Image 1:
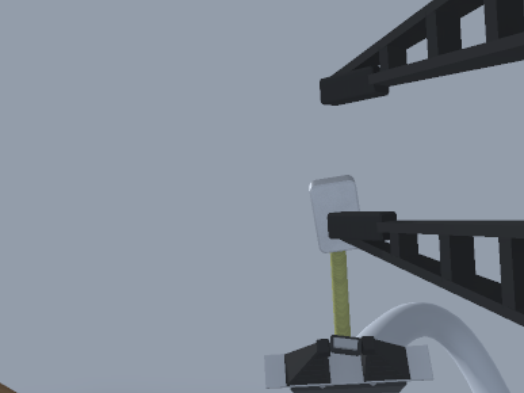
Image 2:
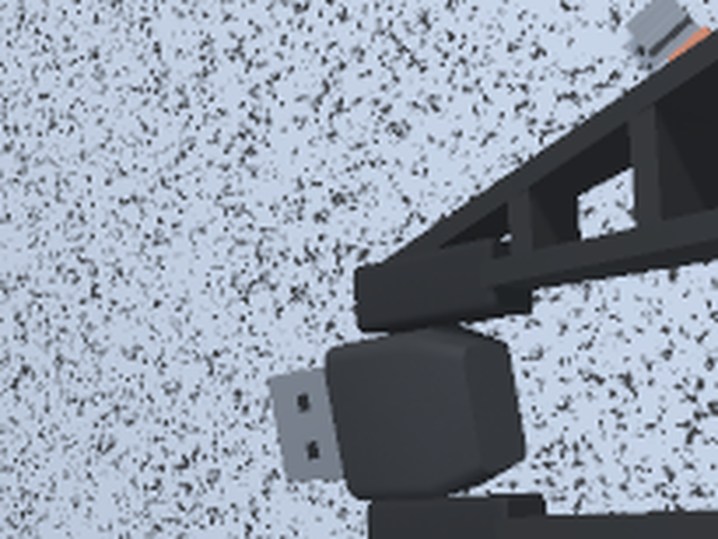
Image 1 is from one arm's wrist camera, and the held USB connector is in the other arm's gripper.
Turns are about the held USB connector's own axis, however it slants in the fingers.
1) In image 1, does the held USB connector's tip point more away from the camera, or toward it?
toward
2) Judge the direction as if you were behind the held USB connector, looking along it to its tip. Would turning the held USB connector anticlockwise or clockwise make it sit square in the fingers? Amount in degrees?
10° clockwise
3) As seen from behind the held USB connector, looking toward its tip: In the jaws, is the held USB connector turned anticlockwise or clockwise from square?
anticlockwise
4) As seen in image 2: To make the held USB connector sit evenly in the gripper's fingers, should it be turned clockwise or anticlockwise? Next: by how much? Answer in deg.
10° clockwise
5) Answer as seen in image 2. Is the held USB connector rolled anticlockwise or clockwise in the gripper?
anticlockwise
